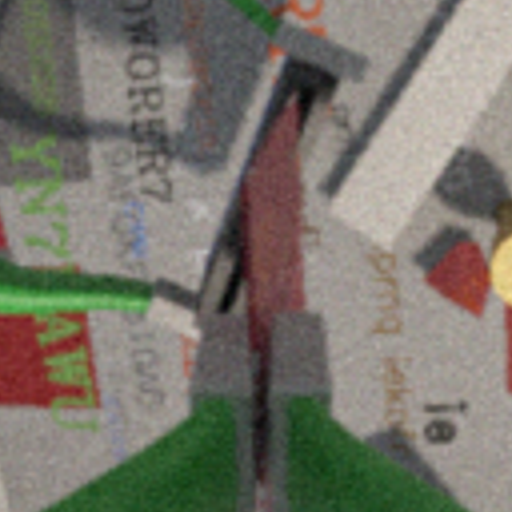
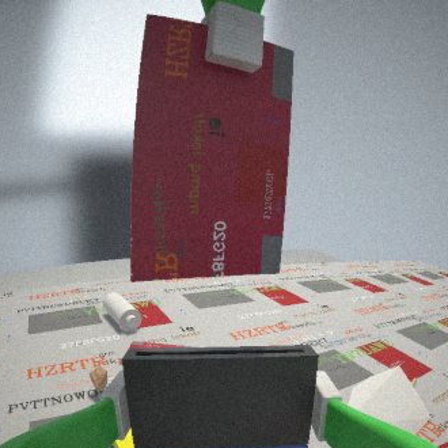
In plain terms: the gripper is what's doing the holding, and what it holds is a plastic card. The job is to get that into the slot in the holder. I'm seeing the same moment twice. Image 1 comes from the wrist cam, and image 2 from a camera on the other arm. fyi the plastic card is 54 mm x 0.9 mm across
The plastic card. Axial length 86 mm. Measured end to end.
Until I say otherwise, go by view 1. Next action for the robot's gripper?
Swing the plastic card's back end 5° right, pivoting on its leading end. Roll it 24° clockwise, as seen from its back end. Move the plastic card 6.8 mm left. Then slide it straight in.
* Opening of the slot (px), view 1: (264, 206)
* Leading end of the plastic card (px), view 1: (300, 231)
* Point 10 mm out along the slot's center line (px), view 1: (264, 216)
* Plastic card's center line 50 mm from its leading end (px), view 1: (280, 314)
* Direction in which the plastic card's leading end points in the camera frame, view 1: [0.08, -0.17, 0.98]
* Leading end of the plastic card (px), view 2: (211, 276)
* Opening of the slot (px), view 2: (220, 352)
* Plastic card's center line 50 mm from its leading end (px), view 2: (220, 125)
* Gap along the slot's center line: 24.2 mm
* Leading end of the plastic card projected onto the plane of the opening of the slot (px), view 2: (212, 346)
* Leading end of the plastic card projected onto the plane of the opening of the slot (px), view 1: (295, 206)
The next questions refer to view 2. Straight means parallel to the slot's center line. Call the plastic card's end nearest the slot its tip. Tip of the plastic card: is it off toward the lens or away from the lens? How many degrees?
Away from the lens, 5°
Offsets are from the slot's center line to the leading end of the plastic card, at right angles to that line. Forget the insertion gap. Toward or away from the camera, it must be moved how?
Toward the camera
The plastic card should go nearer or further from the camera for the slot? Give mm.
Nearer, 6.3 mm.
